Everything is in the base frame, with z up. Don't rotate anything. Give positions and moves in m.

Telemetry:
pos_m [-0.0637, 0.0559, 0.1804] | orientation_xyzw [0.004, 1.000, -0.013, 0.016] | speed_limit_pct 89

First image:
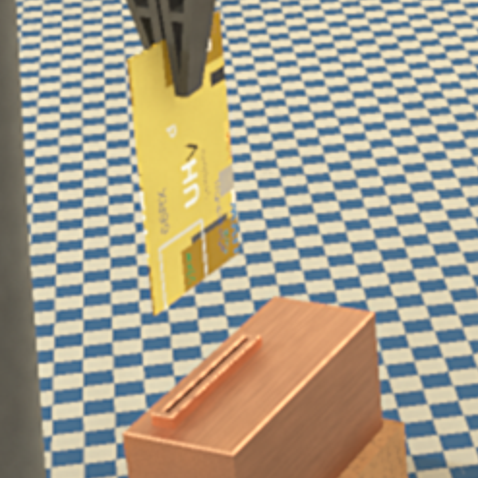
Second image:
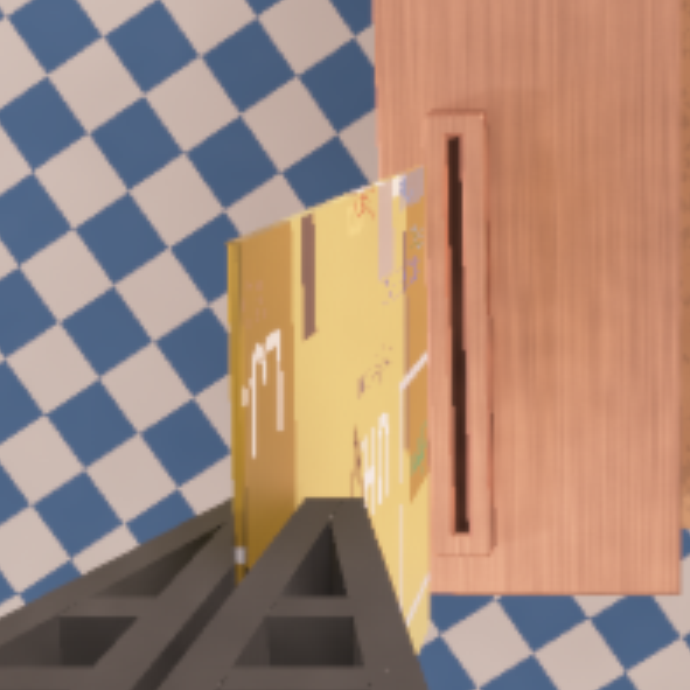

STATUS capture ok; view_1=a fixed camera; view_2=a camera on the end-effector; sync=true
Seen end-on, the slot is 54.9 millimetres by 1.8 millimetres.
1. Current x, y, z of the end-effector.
[-0.0637, 0.0559, 0.1804]
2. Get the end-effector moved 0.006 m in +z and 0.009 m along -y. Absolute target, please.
[-0.0637, 0.0469, 0.1864]
